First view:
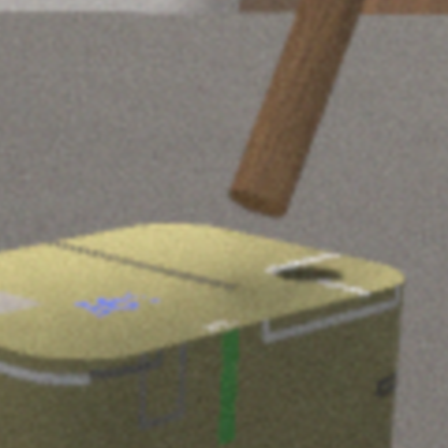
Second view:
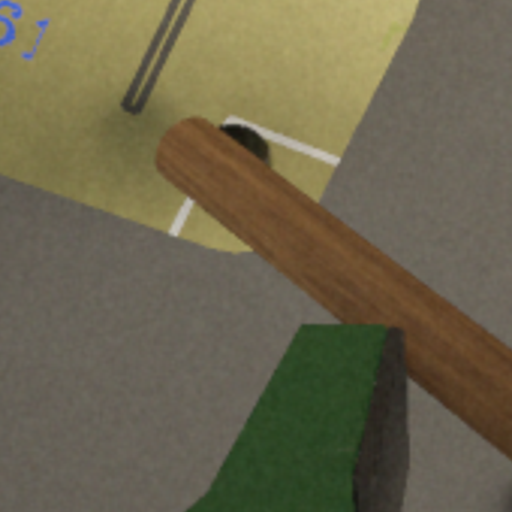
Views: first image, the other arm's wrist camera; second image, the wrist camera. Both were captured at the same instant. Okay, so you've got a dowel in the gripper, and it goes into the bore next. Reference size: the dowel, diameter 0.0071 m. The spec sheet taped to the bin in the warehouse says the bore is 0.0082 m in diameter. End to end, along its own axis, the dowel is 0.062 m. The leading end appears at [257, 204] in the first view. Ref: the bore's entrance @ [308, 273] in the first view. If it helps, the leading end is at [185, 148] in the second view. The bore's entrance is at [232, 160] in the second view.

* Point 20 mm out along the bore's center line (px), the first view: [318, 102]
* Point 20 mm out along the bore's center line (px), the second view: [246, 243]
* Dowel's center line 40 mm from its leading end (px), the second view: [461, 364]
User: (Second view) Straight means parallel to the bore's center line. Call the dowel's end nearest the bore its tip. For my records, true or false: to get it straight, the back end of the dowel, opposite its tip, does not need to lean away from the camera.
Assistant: True
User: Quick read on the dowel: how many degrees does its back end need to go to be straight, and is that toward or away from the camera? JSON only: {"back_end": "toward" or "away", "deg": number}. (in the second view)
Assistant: {"back_end": "toward", "deg": 15}
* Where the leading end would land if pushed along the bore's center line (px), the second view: [182, 116]
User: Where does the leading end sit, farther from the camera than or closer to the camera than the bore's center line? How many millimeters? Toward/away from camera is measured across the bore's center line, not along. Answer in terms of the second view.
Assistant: Closer, 5.9 mm
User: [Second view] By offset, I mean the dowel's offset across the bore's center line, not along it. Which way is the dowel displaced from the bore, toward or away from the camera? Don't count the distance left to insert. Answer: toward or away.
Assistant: toward
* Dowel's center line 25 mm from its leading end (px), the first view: [329, 10]
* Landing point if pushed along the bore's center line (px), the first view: [253, 278]
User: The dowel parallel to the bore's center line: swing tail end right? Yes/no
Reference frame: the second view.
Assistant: No
